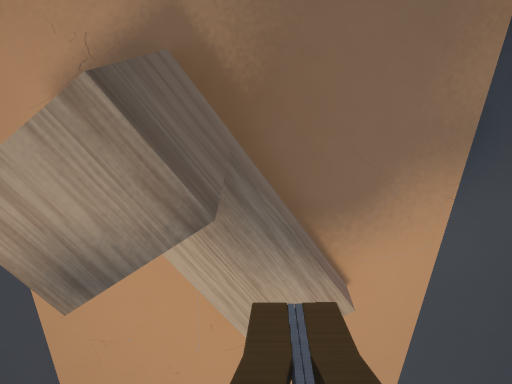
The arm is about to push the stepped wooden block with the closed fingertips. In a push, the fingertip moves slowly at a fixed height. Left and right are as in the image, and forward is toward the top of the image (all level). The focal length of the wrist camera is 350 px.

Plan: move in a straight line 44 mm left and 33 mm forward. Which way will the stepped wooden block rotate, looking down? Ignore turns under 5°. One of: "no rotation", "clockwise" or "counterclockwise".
counterclockwise

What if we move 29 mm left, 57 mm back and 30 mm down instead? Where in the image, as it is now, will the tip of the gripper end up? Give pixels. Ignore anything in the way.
(214, 360)

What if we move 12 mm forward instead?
(295, 283)

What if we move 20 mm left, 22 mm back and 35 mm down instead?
(233, 291)

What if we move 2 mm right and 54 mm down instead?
(287, 220)

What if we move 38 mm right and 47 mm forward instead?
(466, 163)
